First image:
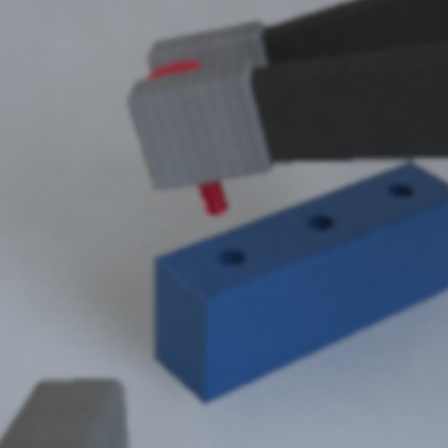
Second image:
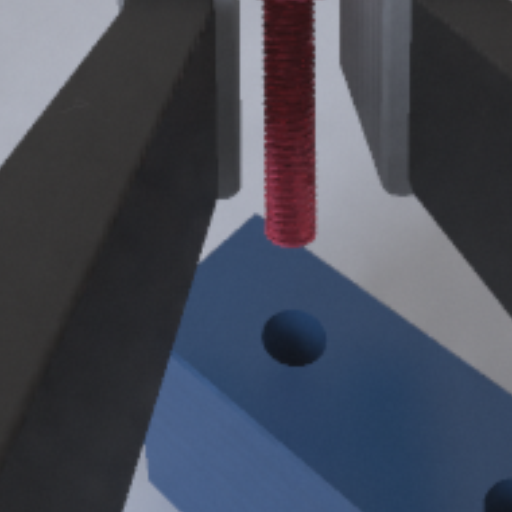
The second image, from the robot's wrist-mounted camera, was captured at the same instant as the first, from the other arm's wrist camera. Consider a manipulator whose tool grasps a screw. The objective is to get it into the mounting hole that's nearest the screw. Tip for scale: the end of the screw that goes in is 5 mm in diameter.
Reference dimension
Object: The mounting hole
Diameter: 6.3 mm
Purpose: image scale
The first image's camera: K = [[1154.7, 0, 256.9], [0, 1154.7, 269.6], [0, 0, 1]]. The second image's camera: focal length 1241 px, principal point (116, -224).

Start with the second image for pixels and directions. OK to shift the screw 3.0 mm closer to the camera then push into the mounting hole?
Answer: No. Tilt the screw's upper end 19° closer to the camera, pivoting on its lower end. Then make that move, and slide it straight in.
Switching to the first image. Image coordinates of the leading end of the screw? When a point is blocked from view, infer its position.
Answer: (218, 210)
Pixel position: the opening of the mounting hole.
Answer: (230, 257)
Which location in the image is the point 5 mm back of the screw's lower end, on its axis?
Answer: (210, 189)
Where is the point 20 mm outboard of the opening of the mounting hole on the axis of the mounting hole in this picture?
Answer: (234, 174)
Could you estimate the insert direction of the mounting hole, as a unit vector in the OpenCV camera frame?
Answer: [-0.05, 0.83, 0.56]
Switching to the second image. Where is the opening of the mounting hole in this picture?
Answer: (294, 337)
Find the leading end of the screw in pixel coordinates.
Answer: (290, 234)
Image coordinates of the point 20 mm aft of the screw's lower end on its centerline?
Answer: (288, 36)
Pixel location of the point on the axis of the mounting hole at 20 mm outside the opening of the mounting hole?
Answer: (292, 193)
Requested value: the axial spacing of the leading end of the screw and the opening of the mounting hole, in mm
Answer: 11.1 mm
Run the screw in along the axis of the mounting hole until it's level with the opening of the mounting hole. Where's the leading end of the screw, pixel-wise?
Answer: (291, 311)
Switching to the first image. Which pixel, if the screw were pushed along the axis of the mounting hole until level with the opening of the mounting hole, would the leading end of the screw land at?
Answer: (216, 256)
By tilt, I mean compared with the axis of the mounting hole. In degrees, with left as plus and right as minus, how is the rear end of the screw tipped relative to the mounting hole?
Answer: +19°
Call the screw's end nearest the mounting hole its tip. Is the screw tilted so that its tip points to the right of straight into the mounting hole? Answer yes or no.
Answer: yes
